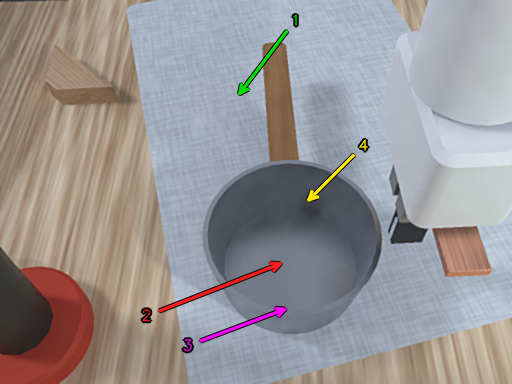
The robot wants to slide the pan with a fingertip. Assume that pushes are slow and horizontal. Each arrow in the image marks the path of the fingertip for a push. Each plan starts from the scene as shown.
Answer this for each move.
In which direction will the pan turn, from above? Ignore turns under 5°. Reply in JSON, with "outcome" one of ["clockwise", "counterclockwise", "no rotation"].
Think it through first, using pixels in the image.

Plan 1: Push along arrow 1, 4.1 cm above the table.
Center of mass: (289, 238)
Path: (286, 31) to (239, 93)
Looking along the push, its line passes 9.7 cm right of the center of mass.
Pushing on the right turns it counterclockwise.
Answer: {"outcome": "counterclockwise"}

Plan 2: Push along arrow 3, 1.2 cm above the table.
Center of mass: (289, 238)
Path: (201, 340) to (284, 309)
Looking along the push, its line passes 4.6 cm right of the center of mass.
Pushing on the right turns it counterclockwise.
Answer: {"outcome": "counterclockwise"}
